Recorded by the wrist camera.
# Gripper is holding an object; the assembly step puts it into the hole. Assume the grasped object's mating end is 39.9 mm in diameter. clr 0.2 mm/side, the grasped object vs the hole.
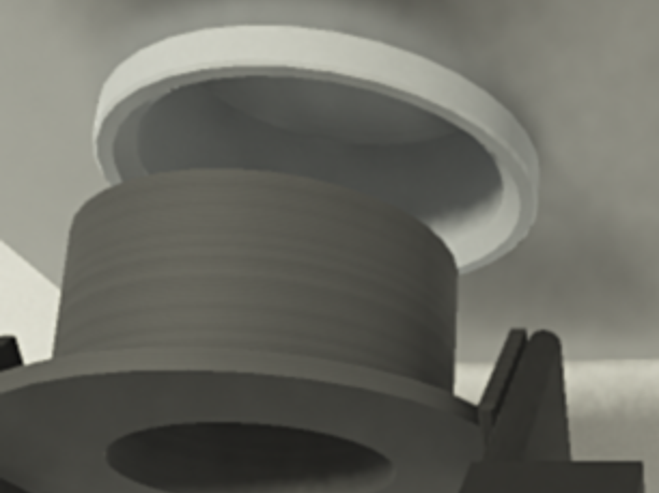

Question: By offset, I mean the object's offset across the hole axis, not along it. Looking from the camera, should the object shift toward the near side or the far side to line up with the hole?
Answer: Far side
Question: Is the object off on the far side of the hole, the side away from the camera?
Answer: No
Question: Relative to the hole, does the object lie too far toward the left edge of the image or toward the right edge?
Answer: It lies too far toward the left edge.
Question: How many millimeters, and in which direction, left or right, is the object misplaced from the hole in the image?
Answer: 4.6 mm, left
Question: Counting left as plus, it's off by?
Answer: 4.6 mm
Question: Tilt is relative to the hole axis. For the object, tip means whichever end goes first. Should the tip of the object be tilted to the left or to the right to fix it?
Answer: The tip should be tilted to the right.
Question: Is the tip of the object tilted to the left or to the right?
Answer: The tip is tilted to the left.
